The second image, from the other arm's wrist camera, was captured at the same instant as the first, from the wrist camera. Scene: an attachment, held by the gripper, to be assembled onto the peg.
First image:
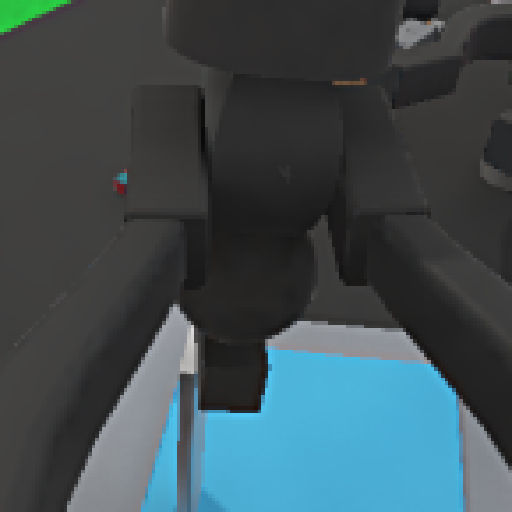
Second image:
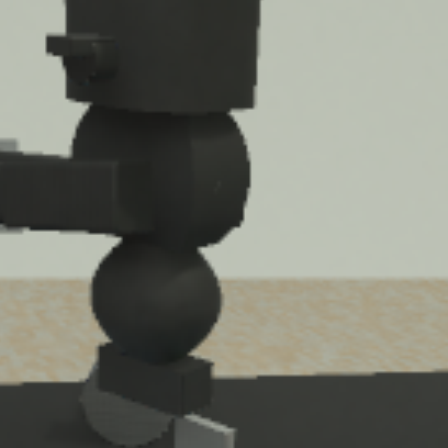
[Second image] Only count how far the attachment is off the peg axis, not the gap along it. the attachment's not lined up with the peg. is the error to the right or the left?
to the left

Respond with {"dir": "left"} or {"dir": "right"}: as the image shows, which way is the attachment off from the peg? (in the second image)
{"dir": "left"}

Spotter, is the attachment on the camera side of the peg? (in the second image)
No

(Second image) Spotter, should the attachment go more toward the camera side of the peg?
Yes

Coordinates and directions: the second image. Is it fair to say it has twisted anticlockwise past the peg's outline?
Yes

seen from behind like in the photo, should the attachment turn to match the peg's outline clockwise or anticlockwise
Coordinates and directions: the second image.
clockwise

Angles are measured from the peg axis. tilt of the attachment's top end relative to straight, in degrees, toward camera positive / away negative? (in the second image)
+5.7°

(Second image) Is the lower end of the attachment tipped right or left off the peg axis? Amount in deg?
Right, 0.2°

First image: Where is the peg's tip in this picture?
(195, 340)

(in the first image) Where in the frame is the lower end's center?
(225, 365)

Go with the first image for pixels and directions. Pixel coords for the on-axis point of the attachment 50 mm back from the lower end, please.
(269, 75)

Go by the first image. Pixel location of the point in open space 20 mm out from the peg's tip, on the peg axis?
(199, 247)

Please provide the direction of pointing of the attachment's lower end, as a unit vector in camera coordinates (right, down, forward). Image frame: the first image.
[-0.09, 0.93, 0.34]

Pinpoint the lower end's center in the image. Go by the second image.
(153, 397)

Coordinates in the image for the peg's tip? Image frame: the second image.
(204, 421)

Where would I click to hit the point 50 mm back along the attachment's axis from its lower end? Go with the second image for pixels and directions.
(159, 136)

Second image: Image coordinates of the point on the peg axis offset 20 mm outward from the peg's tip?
(209, 321)

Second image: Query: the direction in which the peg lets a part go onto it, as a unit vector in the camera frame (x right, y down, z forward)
[-0.05, 0.95, 0.32]

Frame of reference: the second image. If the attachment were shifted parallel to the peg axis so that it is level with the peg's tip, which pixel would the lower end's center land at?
(152, 415)

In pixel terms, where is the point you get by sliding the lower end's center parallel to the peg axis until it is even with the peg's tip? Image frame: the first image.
(224, 381)

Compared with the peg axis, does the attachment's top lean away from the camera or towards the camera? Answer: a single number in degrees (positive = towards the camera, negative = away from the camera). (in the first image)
-3.9

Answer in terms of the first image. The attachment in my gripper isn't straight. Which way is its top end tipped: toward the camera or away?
Away from the camera.
